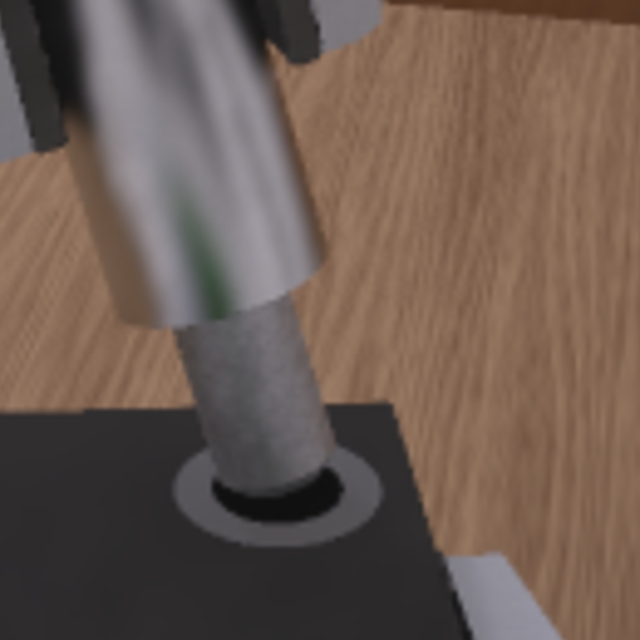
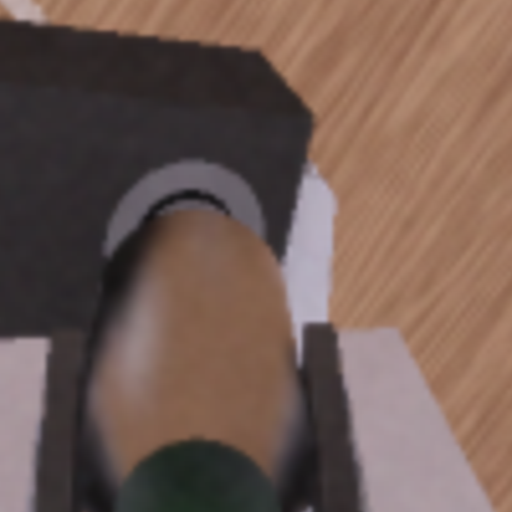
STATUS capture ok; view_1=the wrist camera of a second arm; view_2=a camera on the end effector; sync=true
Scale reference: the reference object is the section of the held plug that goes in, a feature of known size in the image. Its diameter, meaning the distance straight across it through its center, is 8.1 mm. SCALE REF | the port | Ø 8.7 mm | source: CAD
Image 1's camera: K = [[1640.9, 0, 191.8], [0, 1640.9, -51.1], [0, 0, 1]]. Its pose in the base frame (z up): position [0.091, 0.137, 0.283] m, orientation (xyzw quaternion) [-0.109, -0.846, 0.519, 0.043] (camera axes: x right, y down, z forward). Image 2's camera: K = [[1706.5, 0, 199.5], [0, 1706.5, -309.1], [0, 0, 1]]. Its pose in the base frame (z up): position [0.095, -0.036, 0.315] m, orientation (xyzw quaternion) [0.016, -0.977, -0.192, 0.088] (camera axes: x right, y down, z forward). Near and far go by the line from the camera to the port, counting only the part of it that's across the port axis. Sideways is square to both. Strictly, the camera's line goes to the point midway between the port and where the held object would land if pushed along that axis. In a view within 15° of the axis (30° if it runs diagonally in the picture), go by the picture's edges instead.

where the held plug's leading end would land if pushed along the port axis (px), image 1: (280,487)
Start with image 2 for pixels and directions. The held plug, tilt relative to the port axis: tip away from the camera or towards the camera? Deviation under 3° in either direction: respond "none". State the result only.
away
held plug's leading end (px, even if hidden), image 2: (190,243)
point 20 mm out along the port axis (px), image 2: (253,363)
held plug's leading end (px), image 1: (280,474)
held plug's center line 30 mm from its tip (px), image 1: (151,45)
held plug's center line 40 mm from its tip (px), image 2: (195,463)
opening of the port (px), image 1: (277,487)
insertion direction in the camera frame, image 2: [-0.26, -0.14, 0.96]
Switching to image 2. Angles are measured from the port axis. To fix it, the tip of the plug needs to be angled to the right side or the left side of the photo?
It needs to be angled to the left side.
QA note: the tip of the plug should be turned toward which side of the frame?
Left
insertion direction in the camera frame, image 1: [0.01, 0.98, 0.22]
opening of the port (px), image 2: (185,238)
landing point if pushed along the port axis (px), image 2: (187,238)
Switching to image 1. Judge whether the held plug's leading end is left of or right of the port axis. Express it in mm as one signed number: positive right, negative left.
0.2
